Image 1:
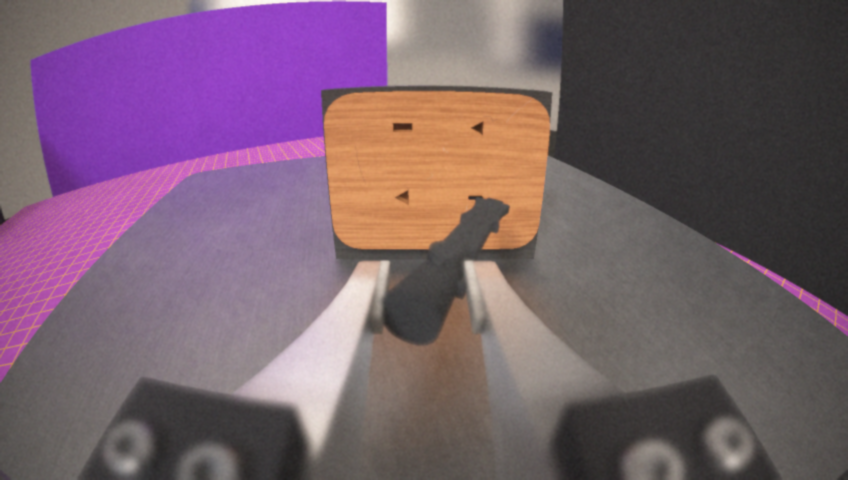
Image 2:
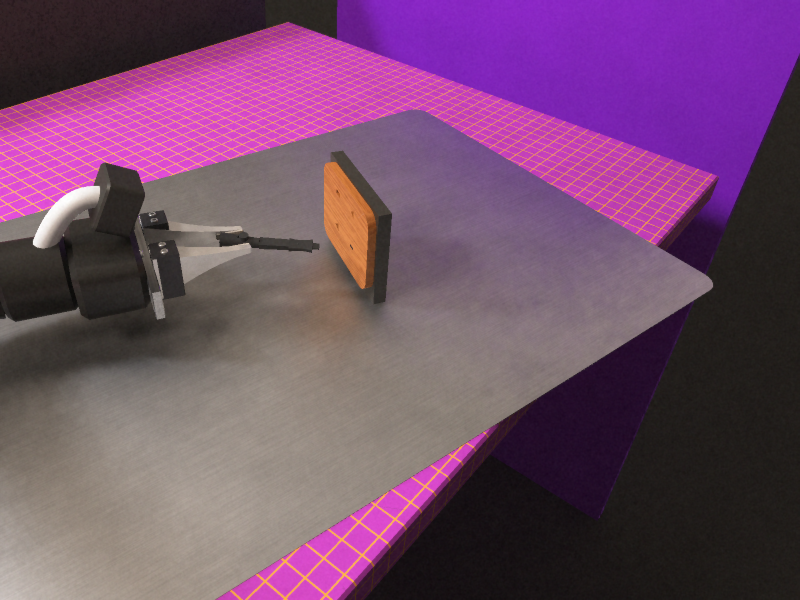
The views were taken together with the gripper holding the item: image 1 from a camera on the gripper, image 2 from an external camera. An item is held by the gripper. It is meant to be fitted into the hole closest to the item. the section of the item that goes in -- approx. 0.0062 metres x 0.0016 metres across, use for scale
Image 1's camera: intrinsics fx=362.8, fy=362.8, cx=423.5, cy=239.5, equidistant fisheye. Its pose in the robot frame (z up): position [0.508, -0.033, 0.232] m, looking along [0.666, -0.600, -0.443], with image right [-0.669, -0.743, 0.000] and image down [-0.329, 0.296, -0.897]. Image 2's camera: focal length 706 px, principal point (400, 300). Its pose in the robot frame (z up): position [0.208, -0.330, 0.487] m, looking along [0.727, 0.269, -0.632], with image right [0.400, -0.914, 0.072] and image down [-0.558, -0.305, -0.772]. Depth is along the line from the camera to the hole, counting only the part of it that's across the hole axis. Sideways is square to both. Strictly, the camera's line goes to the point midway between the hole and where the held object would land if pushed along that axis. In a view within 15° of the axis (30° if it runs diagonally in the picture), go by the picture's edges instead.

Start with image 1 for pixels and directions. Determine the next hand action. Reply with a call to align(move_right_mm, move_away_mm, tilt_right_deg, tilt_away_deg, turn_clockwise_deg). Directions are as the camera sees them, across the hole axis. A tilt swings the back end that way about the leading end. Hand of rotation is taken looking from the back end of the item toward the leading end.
align(-6.2, 6.0, 20, 12, -6)
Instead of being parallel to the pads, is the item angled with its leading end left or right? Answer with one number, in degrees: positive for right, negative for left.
23
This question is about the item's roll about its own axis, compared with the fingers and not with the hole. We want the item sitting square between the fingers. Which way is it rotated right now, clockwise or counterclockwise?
Right now it's rotated clockwise, by 6°.
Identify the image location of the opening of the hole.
(475, 197)
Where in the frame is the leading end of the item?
(495, 201)
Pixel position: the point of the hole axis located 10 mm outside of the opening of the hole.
(478, 206)
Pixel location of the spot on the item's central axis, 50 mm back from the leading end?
(447, 267)
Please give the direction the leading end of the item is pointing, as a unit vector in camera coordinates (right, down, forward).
[0.38, -0.39, 0.84]
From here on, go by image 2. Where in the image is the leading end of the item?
(319, 246)
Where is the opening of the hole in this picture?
(351, 247)
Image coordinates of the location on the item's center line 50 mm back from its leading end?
(249, 242)
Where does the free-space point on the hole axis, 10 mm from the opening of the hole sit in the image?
(338, 249)
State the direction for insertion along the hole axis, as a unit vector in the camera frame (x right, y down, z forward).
[0.91, -0.21, 0.36]
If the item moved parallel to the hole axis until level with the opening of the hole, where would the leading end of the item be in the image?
(353, 240)
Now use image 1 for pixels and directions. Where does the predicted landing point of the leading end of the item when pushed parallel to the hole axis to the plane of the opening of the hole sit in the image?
(483, 179)
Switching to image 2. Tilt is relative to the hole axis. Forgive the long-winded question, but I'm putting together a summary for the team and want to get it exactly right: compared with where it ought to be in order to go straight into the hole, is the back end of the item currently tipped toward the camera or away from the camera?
Away
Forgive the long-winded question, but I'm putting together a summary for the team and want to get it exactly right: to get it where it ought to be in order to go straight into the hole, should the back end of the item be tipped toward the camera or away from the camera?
Toward
